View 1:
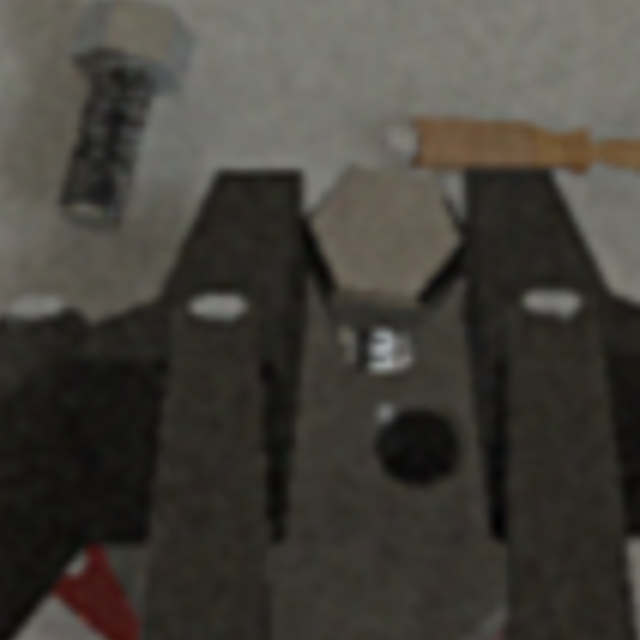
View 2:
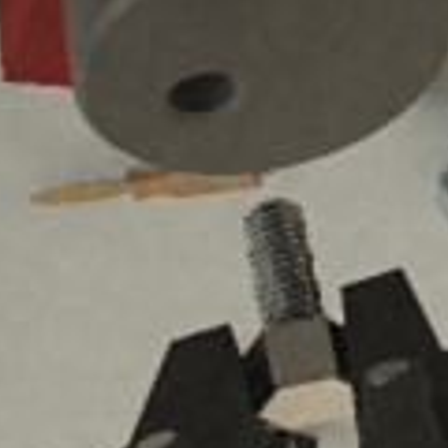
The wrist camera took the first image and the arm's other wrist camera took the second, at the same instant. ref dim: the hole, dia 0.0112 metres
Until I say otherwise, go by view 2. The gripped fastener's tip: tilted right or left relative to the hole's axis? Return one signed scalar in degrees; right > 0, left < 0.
1
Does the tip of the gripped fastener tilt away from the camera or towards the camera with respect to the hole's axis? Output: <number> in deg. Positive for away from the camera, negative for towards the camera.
4
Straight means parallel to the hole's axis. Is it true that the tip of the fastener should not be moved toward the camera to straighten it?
No
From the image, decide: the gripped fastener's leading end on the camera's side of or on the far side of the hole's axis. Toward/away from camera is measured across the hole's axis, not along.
Far side
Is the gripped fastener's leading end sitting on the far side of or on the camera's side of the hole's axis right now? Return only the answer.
Far side
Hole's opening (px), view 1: (417, 443)
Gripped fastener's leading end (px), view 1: (375, 337)
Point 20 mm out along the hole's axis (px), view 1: (424, 385)
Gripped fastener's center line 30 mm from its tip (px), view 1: (384, 241)
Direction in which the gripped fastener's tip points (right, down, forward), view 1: [-0.04, 0.46, 0.89]
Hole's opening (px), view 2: (204, 99)
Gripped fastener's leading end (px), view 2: (272, 215)
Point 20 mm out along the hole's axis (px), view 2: (226, 202)
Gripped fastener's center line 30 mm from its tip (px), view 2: (307, 384)
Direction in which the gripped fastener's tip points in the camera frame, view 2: [-0.19, -0.83, 0.52]
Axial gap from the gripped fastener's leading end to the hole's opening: 0.021 m
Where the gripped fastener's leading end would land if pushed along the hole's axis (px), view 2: (246, 107)
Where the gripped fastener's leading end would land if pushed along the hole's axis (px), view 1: (373, 402)
